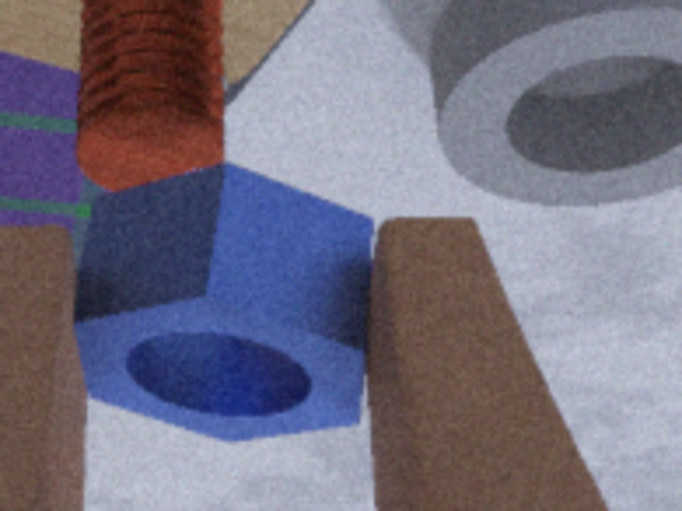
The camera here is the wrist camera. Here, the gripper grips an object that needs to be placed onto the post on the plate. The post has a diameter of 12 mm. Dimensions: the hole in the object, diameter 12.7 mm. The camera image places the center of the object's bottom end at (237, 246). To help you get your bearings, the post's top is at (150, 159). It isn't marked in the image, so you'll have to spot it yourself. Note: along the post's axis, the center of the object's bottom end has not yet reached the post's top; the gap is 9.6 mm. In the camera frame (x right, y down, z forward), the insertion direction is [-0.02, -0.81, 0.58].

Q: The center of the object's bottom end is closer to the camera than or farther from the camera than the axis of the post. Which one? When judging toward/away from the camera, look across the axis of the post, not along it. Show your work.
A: Leading end at (237, 246), post at (150, 159)
Gap along the axis ≈ 9.6 mm
Pushed straight on, it lands at (234, 136)
Its miss has a component of 22.9 px closer to the camera
Scale that way ≈ 7.51 px/mm
Offset = 22.9 / 7.51 = 3.0 mm
Answer: Closer
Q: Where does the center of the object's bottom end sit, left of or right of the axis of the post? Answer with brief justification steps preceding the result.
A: Leading end at (237, 246), post at (150, 159)
Gap along the axis ≈ 9.6 mm
Pushed straight on, it lands at (234, 136)
Its miss has a component of 83.9 px right
Scale that way ≈ 13.17 px/mm
Offset = 83.9 / 13.17 = 6.4 mm
Answer: Right
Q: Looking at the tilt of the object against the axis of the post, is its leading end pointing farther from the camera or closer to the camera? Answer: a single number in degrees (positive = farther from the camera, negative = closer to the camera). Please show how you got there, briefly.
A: Leading end at (237, 246)
10 mm back along its center line: (218, 373)
If it were straight, that would be at (240, 374)
The difference has a component of 0.5 px farther from the camera
At about 6.58 px/mm, that's 0.5 / 6.58 = 0.1 mm
Its rear end leans asin(0.1 / 10) = 1° that way, so its leading end points closer to the camera
Answer: -1
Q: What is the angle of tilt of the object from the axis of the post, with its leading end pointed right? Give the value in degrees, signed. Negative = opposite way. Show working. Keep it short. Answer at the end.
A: Leading end at (237, 246)
10 mm back along its center line: (218, 373)
If it were straight, that would be at (240, 374)
The difference has a component of 22.2 px left
At about 14.88 px/mm, that's 22.2 / 14.88 = 1.5 mm
Its rear end leans asin(1.5 / 10) = 9° that way, so its leading end points right
Answer: 9
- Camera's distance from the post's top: 11.1 cm
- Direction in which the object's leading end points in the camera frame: [0.13, -0.81, 0.57]
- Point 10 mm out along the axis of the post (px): (148, 273)
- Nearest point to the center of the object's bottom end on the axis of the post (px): (149, 268)
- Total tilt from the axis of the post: 9°
